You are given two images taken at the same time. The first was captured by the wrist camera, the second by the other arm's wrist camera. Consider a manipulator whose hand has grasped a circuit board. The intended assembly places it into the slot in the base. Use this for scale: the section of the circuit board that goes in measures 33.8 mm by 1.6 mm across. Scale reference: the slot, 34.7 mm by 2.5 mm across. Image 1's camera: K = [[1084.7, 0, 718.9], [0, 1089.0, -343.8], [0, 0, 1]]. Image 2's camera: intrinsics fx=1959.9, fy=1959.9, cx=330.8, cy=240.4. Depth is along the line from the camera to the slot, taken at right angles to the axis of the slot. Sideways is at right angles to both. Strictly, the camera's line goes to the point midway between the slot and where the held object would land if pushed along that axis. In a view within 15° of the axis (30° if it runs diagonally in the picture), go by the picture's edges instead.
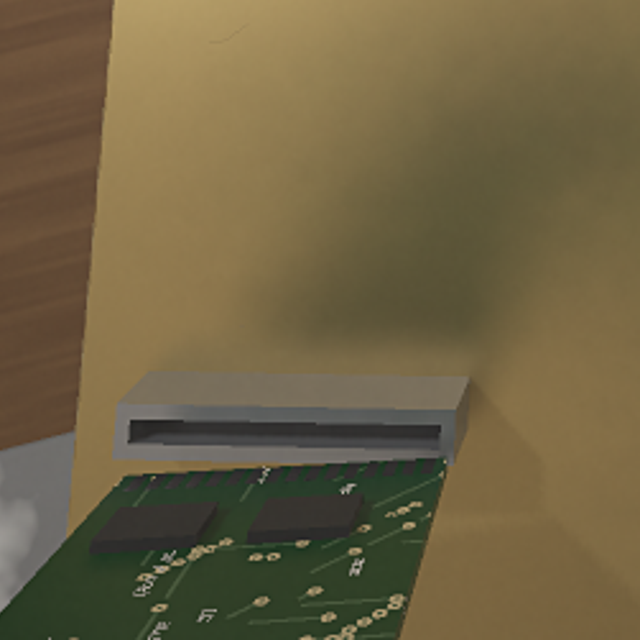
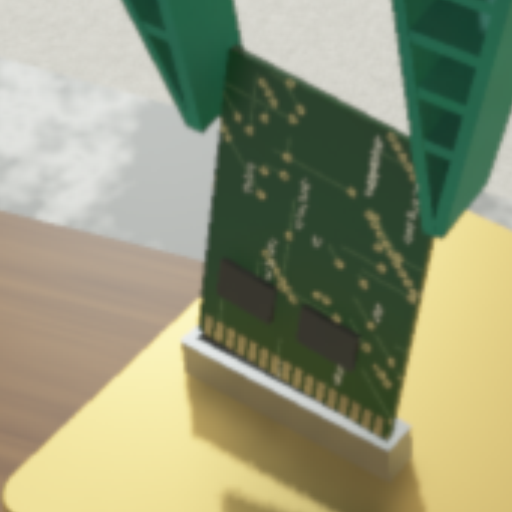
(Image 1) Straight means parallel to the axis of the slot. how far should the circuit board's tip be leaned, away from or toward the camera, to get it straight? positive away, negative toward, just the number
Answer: -10°
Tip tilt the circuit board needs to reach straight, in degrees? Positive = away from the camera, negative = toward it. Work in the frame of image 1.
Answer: -10°
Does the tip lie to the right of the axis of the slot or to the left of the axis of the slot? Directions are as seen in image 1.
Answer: right
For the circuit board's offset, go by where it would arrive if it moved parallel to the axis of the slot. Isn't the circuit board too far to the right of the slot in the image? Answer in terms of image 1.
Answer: Yes
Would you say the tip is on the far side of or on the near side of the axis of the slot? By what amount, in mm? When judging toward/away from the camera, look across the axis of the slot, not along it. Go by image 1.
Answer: 0.9 mm to the far side
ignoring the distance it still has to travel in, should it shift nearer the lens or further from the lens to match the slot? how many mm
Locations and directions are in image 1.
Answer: nearer the lens, 0.9 mm
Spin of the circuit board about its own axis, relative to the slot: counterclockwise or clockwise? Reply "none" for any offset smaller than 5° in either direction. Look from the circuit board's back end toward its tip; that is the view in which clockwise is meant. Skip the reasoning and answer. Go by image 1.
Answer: none
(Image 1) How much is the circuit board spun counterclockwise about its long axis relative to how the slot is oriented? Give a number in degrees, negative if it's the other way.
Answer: 1
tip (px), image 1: [288, 473]
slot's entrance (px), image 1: [284, 434]
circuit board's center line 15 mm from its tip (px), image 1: [245, 546]
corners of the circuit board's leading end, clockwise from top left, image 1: [125, 474], [447, 456], [447, 473], [123, 491]
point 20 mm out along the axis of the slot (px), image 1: [199, 559]
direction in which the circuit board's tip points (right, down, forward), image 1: [-0.11, 0.26, 0.96]
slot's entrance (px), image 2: [293, 382]
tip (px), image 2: [292, 382]
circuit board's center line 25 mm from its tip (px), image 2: [313, 252]
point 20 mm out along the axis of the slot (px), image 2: [285, 285]
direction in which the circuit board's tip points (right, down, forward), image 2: [-0.13, 0.75, 0.65]
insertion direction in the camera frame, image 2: [0.04, 0.72, 0.69]
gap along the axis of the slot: 3.1 mm
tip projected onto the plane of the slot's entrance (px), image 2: [293, 396]
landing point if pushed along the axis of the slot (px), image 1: [299, 456]
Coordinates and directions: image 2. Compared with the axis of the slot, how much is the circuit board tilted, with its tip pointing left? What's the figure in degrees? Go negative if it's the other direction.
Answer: 10
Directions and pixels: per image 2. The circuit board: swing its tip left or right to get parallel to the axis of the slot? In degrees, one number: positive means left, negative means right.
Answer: -10
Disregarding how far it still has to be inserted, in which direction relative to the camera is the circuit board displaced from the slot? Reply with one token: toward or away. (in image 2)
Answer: toward
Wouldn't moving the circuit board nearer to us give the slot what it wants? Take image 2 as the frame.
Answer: No
